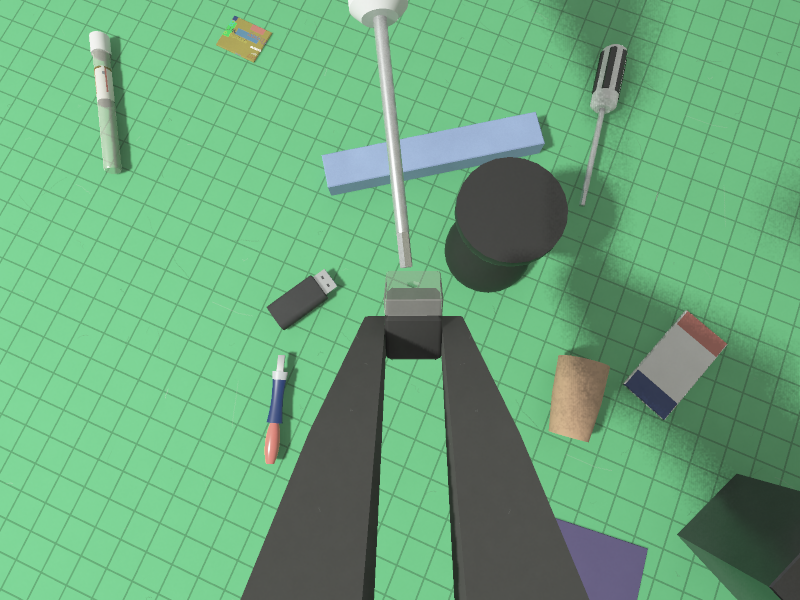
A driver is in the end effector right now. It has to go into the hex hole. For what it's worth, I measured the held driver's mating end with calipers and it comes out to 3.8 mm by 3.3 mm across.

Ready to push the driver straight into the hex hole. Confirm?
No. Swing the driver's back end 5.7° to the right and 27.7° nearer to the camera, pivoting on its leading end. Turn it 7.2° anticlockwise, as seen from its back end. Move the driver 2.0 mm to the right and 8.3 mm further from the camera. Then slide it straight in.

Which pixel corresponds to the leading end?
(406, 267)

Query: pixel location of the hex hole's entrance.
(413, 284)

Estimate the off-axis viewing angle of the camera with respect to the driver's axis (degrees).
89.7

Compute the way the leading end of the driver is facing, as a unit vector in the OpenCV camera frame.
[0.11, 0.99, 0.07]

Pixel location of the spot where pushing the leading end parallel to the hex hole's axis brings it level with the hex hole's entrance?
(406, 298)

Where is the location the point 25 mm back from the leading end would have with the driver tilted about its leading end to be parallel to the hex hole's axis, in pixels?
(405, 181)

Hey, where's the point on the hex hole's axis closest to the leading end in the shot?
(413, 254)
